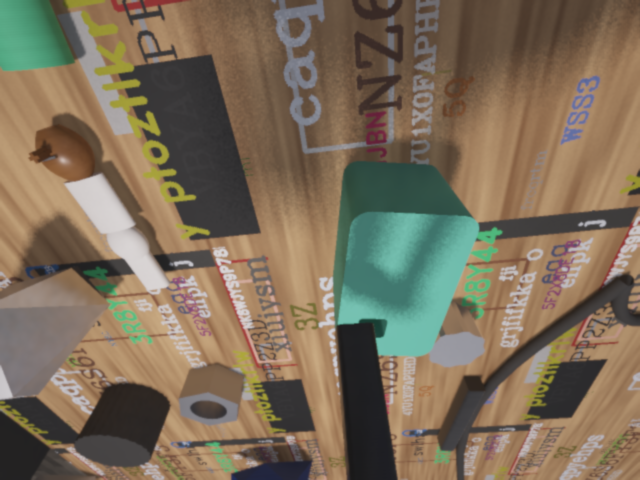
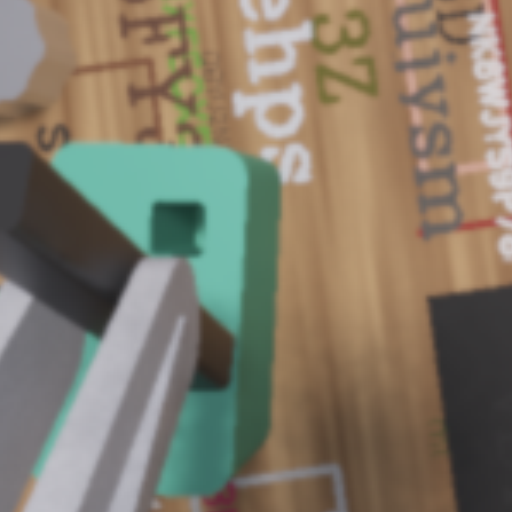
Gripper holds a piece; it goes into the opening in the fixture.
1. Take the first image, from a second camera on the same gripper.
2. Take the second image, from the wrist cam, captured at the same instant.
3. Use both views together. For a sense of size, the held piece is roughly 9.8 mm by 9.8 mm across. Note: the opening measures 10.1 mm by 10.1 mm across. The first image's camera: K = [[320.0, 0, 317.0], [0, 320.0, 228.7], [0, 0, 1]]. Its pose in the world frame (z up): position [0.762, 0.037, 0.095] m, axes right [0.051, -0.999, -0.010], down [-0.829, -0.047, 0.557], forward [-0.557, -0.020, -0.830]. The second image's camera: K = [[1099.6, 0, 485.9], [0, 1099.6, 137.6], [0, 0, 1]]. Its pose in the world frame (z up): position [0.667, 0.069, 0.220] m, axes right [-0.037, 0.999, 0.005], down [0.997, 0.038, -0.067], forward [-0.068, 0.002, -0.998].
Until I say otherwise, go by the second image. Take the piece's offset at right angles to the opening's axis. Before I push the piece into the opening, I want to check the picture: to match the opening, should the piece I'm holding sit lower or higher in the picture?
higher

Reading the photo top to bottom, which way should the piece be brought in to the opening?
Toward the top

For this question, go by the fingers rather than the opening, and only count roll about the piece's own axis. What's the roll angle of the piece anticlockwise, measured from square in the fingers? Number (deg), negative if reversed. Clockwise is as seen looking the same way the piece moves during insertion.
-1

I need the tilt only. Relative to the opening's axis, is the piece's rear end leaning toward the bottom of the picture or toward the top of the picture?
up

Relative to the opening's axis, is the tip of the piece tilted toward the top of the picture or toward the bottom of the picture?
down
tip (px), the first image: (353,329)
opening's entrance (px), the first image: (371,328)
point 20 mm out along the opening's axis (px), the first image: (380,383)
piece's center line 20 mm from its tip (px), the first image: (363,415)
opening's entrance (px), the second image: (177,228)
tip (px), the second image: (203,360)
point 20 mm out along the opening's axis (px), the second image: (143,230)
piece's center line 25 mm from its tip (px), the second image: (151,320)
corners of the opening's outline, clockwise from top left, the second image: (151,199), (207,201), (204,258), (148,256)
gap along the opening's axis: 17.6 mm
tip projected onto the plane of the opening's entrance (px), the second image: (228,347)
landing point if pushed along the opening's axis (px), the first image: (348,283)

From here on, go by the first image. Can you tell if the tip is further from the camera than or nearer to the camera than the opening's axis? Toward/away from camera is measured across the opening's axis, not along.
nearer
